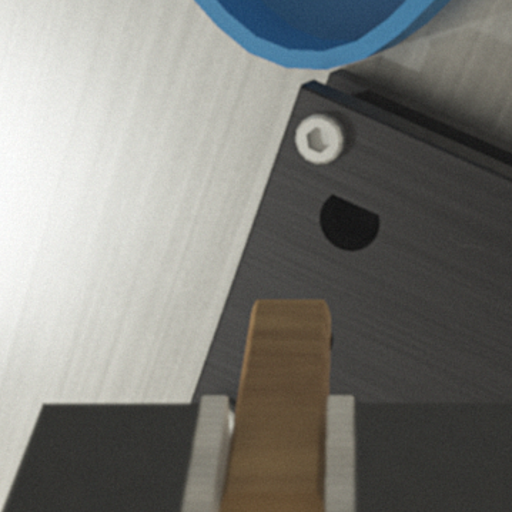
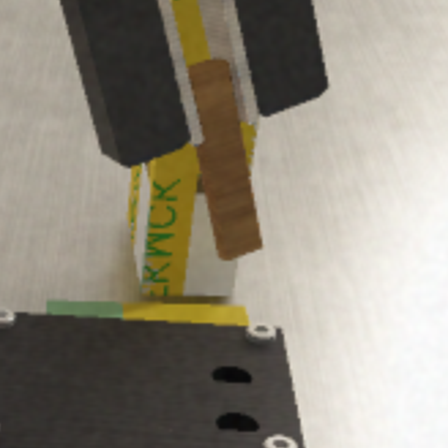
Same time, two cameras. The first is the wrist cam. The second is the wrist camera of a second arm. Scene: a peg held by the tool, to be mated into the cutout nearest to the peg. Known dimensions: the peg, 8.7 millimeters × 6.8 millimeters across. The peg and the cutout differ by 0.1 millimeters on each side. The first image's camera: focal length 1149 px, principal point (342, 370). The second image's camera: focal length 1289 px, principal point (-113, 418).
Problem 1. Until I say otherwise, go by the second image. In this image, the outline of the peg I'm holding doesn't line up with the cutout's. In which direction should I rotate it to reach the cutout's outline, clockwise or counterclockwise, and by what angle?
Clockwise, 20°.
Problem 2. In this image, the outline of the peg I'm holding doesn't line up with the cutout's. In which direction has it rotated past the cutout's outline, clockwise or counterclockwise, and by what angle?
Counterclockwise, 20°.
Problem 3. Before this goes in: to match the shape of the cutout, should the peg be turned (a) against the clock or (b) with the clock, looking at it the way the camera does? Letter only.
b
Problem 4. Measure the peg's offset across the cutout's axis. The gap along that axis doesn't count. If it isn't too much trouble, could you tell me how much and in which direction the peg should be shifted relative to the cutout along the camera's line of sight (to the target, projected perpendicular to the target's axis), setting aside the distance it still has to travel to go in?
1.5 mm away from the camera
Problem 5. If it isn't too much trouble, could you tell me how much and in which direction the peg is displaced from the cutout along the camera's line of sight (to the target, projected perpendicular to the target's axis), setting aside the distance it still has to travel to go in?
1.5 mm toward the camera
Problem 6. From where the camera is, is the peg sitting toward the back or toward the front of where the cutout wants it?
front
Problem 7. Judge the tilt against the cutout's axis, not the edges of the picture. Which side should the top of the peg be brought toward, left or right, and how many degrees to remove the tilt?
Right, 17°
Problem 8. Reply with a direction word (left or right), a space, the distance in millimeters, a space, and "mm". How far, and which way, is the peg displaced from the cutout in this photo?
left 4.6 mm
